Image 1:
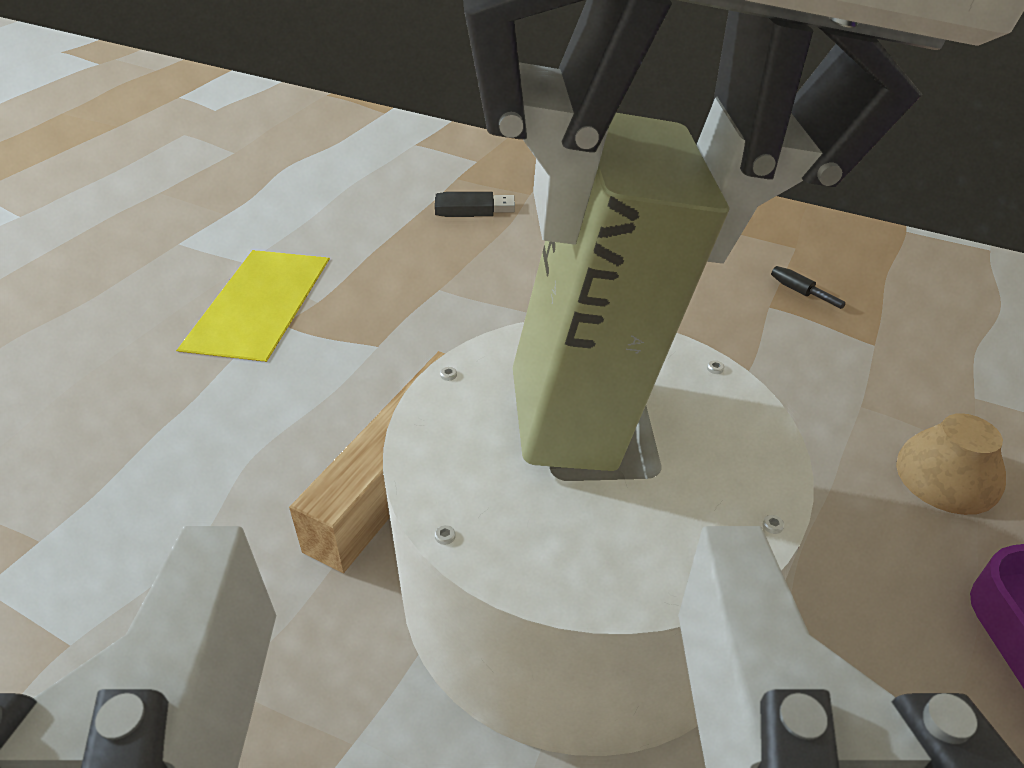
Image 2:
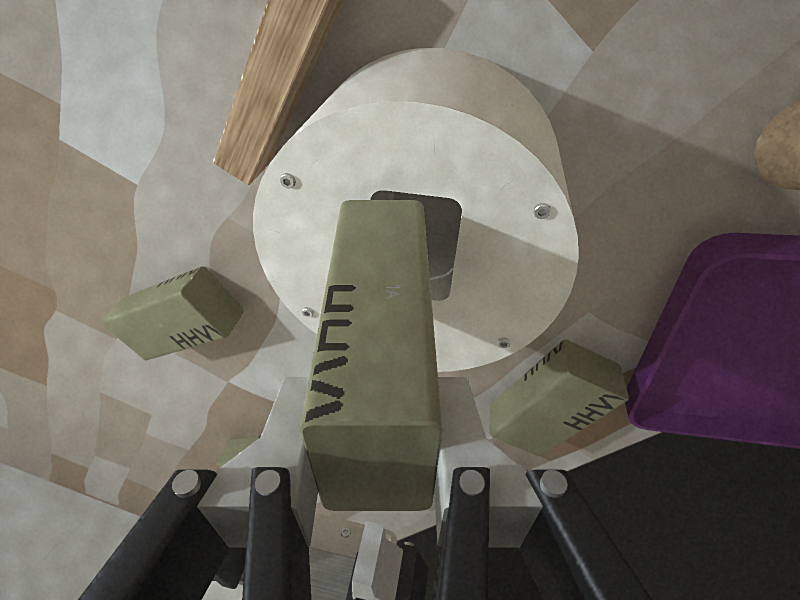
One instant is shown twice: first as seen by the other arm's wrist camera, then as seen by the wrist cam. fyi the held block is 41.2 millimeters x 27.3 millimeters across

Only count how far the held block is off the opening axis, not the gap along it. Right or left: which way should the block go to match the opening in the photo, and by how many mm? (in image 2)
Right, 9.9 mm
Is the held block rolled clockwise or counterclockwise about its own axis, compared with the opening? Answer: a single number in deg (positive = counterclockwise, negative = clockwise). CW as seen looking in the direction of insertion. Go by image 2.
2
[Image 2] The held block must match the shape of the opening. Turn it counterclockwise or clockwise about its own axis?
clockwise
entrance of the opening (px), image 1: x=597, y=421
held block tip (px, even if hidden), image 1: x=563, y=414
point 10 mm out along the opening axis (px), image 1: x=600, y=396
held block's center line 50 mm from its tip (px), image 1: x=611, y=271
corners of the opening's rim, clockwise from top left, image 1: x=539, y=372, x=637, y=369, x=664, y=478, x=551, y=481
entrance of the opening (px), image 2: x=412, y=250
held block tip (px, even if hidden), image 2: x=383, y=250
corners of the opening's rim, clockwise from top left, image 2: x=369, y=188, x=463, y=199, x=448, y=302, x=371, y=291
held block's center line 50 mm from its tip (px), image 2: x=378, y=361
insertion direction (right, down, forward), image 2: [0.18, -0.66, 0.73]
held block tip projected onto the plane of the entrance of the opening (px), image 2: x=385, y=246
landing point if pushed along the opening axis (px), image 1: x=562, y=422
